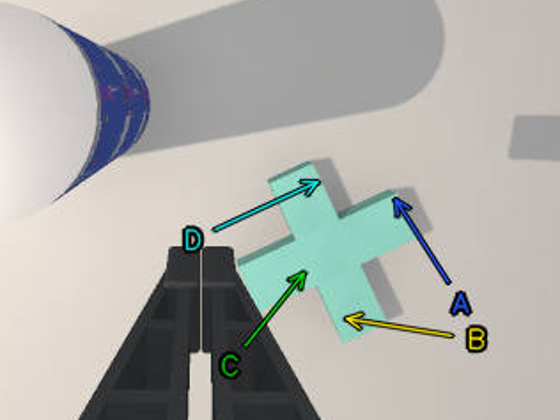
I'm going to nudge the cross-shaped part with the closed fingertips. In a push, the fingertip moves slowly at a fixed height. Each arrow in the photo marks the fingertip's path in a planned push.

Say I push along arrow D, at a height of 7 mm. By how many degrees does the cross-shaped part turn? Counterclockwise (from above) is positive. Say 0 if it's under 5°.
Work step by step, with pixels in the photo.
The push goes from (214, 229) to (317, 182).
In the photo, it goes mostly right.
The center of mass is at (325, 248).
The push's line passes above the center of mass.
Pushing right, above the center of mass, turns it clockwise.
Answer: -34
